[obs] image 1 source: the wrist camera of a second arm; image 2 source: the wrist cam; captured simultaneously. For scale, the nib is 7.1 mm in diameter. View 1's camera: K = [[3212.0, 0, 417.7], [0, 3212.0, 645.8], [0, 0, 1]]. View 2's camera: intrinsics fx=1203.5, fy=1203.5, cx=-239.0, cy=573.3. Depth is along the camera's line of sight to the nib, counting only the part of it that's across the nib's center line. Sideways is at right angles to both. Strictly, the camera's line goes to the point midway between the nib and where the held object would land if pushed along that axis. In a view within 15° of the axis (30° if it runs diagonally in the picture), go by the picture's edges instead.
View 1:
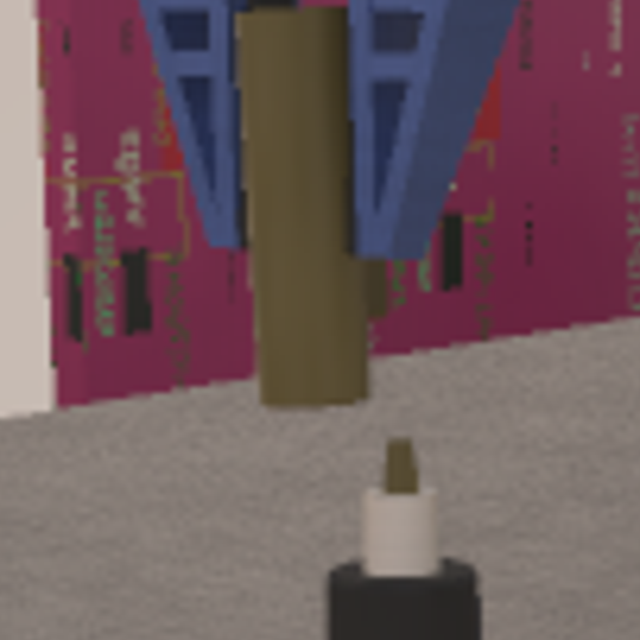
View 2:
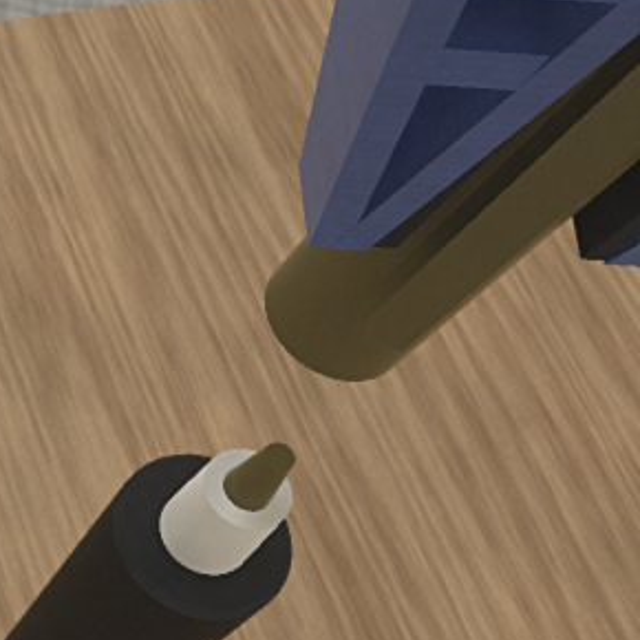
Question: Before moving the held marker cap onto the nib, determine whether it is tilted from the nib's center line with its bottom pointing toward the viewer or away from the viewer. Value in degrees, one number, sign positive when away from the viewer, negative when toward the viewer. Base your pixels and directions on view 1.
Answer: -3
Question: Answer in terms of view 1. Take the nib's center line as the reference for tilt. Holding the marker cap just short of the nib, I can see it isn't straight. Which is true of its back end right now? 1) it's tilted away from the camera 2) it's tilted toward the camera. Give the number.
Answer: 1
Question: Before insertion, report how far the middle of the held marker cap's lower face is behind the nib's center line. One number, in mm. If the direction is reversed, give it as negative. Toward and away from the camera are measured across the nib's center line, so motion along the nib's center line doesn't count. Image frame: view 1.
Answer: -4.7
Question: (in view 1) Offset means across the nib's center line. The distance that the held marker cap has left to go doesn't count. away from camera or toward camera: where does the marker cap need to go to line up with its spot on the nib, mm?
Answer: away from camera, 4.7 mm
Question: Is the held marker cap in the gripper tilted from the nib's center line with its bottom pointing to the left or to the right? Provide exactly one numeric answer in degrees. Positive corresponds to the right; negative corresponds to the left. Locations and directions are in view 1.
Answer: +2
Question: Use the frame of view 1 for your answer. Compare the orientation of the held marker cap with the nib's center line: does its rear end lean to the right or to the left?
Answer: Left
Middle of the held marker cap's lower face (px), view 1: [315, 402]
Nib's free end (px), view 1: [399, 438]
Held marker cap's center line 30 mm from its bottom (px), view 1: [294, 57]
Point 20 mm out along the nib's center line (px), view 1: [395, 215]
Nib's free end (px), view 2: [279, 456]
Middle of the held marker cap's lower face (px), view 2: [333, 318]
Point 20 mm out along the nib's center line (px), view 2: [461, 272]
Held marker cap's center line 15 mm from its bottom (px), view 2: [488, 166]
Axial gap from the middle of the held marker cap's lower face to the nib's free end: 4.1 mm
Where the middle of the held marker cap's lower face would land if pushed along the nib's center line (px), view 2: [303, 352]
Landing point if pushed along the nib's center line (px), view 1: [316, 448]
